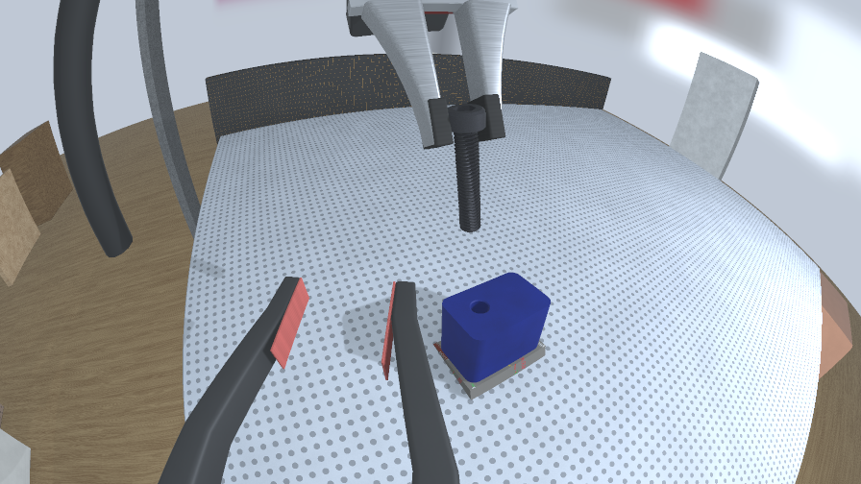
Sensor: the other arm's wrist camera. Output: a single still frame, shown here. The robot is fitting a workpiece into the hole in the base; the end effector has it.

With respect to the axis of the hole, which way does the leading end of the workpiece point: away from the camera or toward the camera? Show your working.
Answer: If it were straight, the workpiece would be seen about 62° from end-on
It's seen about 53° from end-on
Its tail end leans 62 - 53 = 9° toward the camera, so its leading end points away from the camera
=> away
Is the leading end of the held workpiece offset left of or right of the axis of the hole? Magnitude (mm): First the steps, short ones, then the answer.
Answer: Leading end at [470, 226], hole at [479, 306]
Gap along the axis ≈ 68.2 mm
Pushed straight in, it lands at [463, 315]
Its miss has a component of 15.0 px left
Scale that way ≈ 1.45 px/mm
Offset = 15.0 / 1.45 = 10.3 mm
=> left, 10.3 mm
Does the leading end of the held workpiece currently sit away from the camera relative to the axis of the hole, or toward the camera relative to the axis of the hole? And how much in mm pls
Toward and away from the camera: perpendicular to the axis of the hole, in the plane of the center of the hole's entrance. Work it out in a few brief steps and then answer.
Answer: Leading end at [470, 226], hole at [479, 306]
Gap along the axis ≈ 68.2 mm
Pushed straight in, it lands at [463, 315]
Its miss has a component of 10.8 px toward the camera
Scale that way ≈ 0.99 px/mm
Offset = 10.8 / 0.99 = 10.9 mm
=> toward, 10.9 mm
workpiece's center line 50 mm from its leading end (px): [466, 141]
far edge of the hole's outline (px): [480, 300]
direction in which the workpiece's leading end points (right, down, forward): [0.10, 0.77, 0.63]
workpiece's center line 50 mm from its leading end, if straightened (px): [474, 136]
